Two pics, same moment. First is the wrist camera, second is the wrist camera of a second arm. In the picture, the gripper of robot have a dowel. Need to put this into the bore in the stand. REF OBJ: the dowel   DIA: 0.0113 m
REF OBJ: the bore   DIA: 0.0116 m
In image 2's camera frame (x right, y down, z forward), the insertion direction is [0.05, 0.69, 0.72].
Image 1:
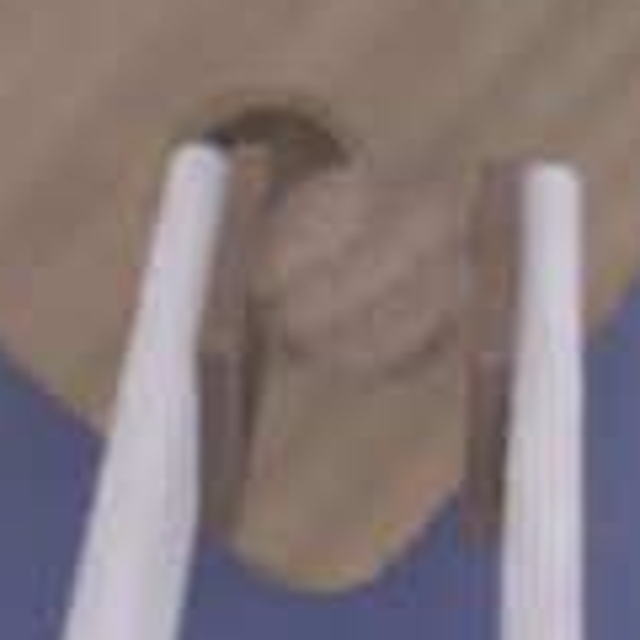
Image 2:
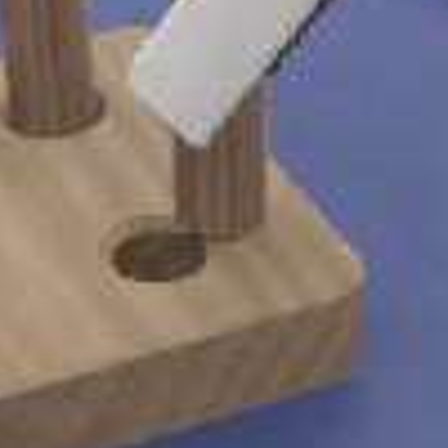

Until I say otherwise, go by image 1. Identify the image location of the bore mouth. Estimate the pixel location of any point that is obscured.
(266, 198)
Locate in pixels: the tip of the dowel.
(383, 276)
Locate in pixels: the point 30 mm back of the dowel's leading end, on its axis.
(365, 277)
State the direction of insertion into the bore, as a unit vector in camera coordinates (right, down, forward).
[-0.05, -0.01, 1.00]
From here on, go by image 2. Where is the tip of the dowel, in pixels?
(221, 220)
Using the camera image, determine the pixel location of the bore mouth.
(158, 247)
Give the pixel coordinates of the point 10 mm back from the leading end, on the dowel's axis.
(220, 147)
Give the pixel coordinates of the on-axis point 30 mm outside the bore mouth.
(146, 16)
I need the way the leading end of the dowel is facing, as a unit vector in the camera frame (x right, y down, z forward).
[0.04, 0.69, 0.73]
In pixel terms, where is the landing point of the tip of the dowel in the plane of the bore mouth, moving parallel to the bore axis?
(221, 224)
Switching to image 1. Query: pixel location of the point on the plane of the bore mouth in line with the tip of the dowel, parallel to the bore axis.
(384, 276)
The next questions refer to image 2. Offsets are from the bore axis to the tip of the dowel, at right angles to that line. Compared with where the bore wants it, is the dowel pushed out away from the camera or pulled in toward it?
Pushed out
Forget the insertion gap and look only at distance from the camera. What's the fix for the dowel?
Move it toward the camera.
